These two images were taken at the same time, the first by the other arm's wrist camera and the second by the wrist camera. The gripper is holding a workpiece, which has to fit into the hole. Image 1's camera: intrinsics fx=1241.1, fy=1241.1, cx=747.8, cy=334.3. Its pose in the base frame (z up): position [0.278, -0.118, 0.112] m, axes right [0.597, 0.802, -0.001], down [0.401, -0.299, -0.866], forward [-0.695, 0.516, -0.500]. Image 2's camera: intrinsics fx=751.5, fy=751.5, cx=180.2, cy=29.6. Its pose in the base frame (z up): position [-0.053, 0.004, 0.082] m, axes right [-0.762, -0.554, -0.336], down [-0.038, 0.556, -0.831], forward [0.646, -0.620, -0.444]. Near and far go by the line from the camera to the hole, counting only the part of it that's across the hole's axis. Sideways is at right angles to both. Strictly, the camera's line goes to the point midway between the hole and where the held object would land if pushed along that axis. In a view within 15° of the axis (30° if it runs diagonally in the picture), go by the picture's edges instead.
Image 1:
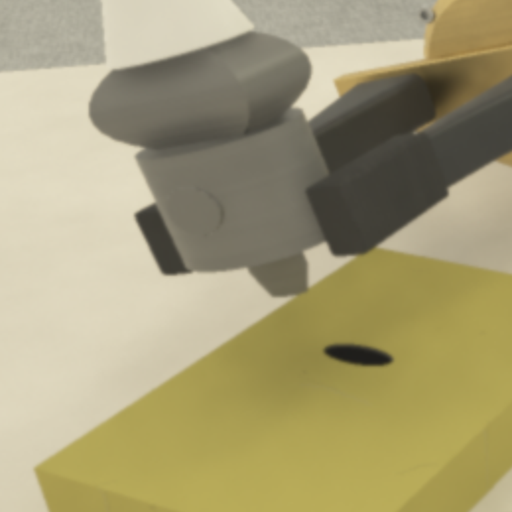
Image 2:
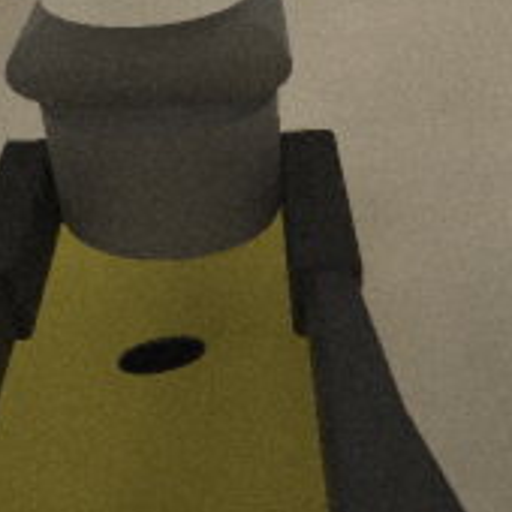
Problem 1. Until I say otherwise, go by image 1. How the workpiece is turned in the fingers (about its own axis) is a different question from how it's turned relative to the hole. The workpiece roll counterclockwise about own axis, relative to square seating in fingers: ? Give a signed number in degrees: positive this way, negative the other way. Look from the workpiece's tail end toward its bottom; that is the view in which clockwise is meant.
0

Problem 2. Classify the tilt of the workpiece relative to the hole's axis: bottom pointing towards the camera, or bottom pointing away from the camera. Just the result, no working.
towards

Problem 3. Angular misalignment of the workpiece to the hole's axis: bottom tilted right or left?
right

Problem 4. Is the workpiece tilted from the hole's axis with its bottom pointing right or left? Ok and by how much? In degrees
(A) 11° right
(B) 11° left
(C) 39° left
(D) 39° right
A
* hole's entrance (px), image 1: (358, 354)
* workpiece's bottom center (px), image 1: (289, 293)
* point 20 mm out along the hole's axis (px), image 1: (343, 274)
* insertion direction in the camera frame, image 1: [0.00, 0.87, 0.50]
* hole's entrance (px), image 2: (161, 354)
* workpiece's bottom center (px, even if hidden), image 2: (175, 250)
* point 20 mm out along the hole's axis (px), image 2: (121, 281)
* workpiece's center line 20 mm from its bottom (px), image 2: (166, 163)
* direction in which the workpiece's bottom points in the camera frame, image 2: [0.08, 0.87, 0.48]
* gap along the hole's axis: 17.4 mm
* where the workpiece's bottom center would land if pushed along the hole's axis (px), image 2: (206, 313)
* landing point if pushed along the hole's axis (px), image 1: (304, 363)
